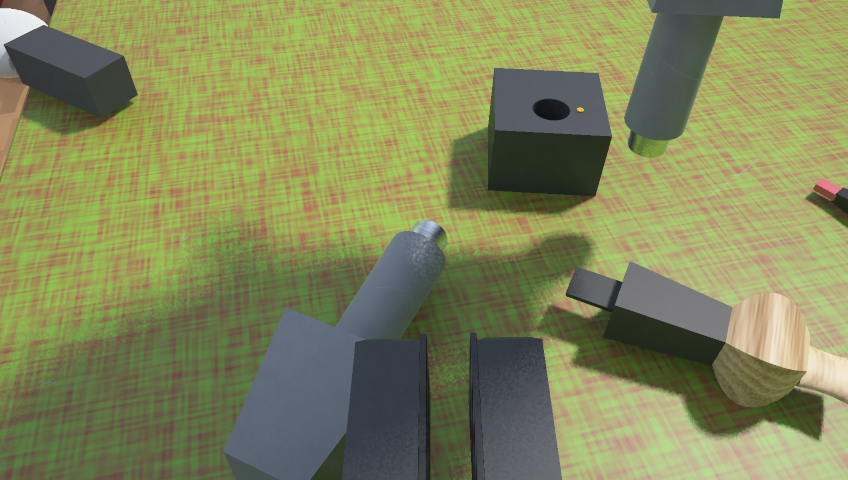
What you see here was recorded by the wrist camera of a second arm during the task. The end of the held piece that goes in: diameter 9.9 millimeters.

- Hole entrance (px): x=551, y=109
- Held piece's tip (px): x=646, y=146
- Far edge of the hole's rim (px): x=554, y=99
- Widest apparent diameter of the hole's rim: 37 px
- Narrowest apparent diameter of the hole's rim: 21 px
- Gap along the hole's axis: 4 mm
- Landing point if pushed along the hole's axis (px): x=641, y=159
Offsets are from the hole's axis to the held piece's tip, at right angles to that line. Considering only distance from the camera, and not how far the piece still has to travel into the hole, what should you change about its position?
Move it farther from the camera
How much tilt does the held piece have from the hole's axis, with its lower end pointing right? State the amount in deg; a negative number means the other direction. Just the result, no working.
0
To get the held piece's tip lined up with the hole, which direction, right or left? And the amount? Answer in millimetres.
Left, 27 mm
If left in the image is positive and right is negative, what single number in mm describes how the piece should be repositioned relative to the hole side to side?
+27 mm
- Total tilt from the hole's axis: 0 degrees
